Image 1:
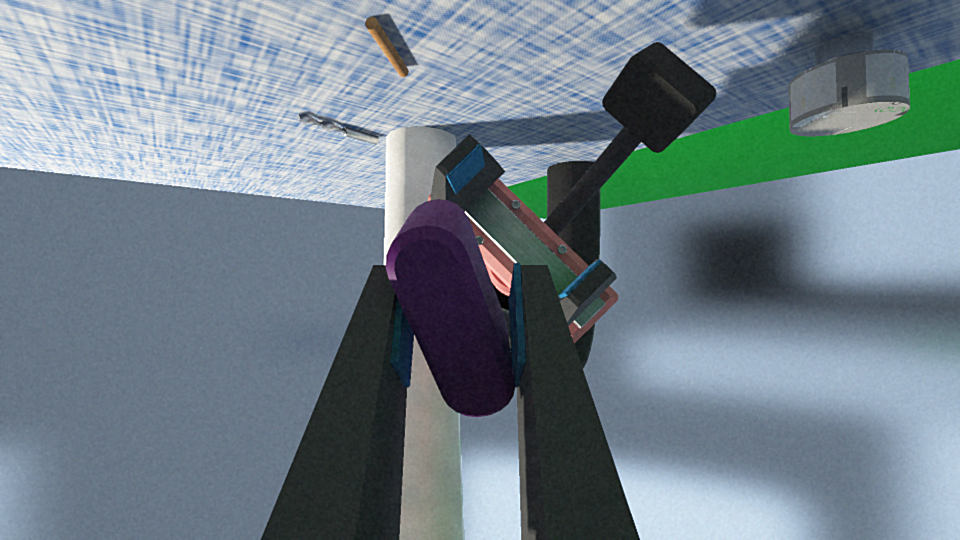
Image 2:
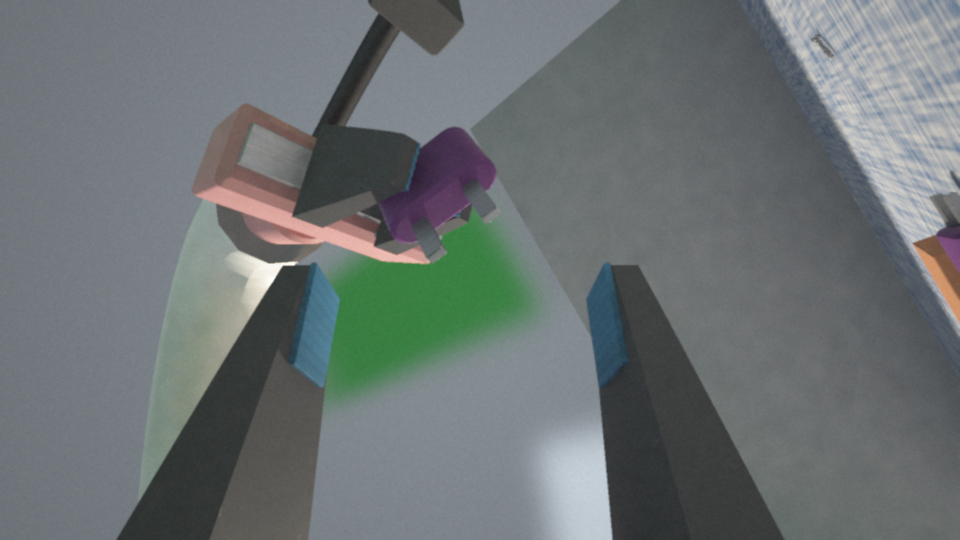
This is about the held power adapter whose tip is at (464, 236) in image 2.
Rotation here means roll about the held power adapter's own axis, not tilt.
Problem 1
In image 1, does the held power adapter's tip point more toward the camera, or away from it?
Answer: away
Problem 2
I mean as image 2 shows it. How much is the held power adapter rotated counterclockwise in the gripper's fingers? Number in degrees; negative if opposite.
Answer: -19.1
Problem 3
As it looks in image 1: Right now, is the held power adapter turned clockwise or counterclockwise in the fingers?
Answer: counterclockwise
